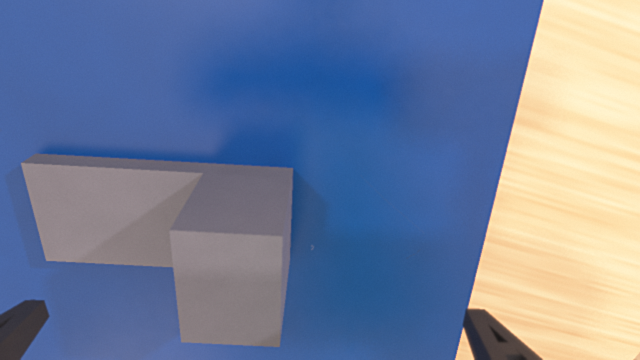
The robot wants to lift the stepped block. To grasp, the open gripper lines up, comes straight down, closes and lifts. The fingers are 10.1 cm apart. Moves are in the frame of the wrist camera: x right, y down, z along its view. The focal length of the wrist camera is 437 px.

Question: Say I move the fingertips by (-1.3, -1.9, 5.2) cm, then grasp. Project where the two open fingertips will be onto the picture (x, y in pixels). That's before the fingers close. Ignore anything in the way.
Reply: (99, 212) and (380, 218)

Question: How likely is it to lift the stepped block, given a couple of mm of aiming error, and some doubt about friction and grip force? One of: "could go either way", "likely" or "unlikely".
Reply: likely
